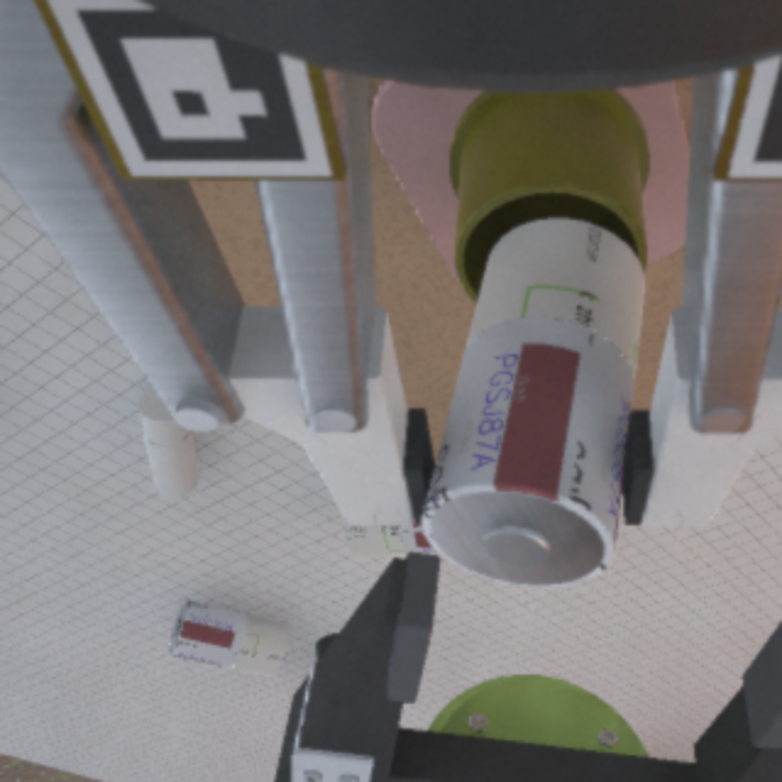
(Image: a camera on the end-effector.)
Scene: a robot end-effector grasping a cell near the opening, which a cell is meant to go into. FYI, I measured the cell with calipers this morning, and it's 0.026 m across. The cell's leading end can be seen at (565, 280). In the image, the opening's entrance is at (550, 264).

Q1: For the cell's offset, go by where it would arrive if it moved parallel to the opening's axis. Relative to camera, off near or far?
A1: Far
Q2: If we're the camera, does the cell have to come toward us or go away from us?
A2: toward us
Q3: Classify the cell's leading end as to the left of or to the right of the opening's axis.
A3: right
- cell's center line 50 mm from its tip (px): (517, 542)
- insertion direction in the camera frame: [0.01, -0.82, 0.57]
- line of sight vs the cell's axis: 44 degrees
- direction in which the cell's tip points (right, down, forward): [0.15, -0.81, 0.57]
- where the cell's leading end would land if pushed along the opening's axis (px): (565, 272)
